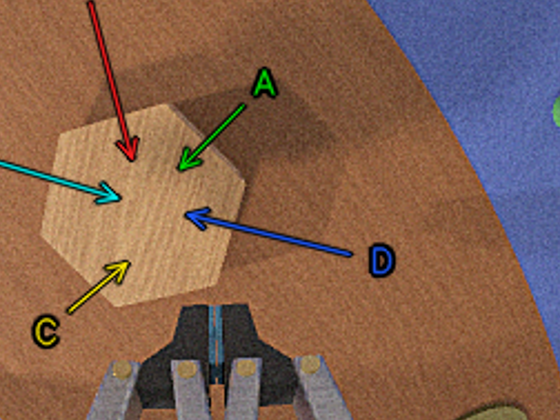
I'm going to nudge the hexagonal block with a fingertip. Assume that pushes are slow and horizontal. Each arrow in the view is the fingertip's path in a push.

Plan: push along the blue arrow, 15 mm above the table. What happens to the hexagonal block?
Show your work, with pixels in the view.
The push goes from (350, 254) to (188, 214).
In the view, it goes mostly left.
The center of mass is at (143, 203).
The push's line passes through the center of mass.
Pushing left, through the center of mass, slides it with almost no turn.
Answer: It slides along with almost no turn.
